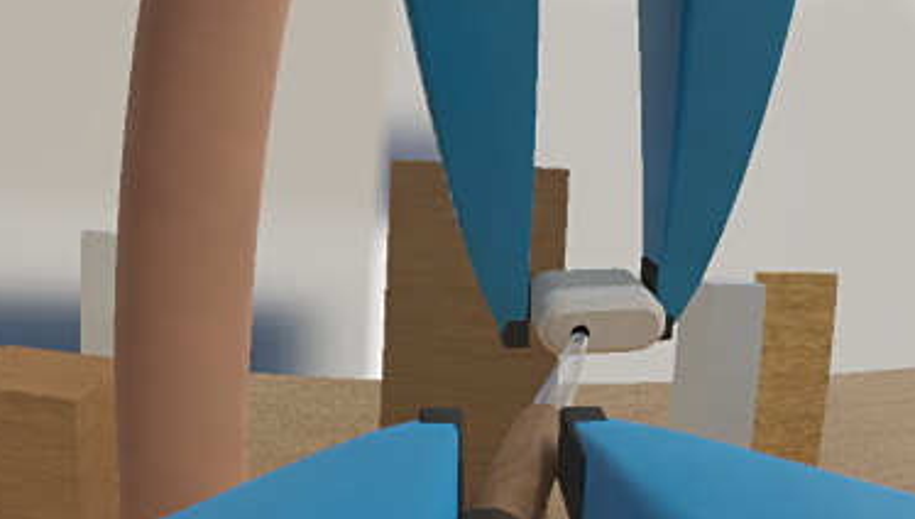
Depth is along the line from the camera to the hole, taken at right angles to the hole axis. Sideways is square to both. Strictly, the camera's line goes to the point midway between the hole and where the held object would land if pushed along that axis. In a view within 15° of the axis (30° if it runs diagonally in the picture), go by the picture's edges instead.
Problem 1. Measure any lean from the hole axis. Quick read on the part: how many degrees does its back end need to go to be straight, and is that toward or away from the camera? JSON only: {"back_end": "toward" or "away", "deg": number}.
{"back_end": "away", "deg": 16}

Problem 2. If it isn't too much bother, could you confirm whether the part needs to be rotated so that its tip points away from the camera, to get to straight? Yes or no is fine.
No

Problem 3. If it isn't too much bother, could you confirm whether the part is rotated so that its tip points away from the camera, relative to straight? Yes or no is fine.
Yes

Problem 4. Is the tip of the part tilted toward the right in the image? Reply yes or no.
yes

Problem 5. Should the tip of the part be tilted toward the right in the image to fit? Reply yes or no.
no

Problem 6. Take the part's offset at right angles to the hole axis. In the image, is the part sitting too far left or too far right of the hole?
Left

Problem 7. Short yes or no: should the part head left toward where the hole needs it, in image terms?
No

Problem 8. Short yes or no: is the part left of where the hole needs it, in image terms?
Yes
